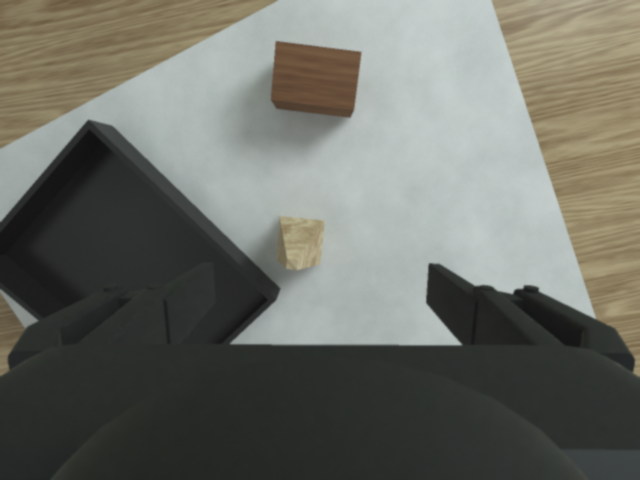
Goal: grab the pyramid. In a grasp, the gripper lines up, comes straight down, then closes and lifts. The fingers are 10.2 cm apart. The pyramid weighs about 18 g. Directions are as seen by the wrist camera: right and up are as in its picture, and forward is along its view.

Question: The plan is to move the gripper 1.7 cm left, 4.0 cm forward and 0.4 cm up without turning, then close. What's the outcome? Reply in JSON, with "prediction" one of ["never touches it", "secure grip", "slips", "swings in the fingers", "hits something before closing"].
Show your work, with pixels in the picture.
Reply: Open fingertips: (208, 267) and (376, 268)
Their height above the table: 4.5 cm
Way in: clear.
The fingers overlap it by 2.2 cm from their tips.
Width at the pads: 1.5 cm
Once gripped, the pads press on it about 10° from head-on.
Weight: about 18 g
Center of mass: (298, 246), 0.3 cm horizontally from the middle of where it's gripped
The pads can hold that.
Answer: {"prediction": "secure grip"}
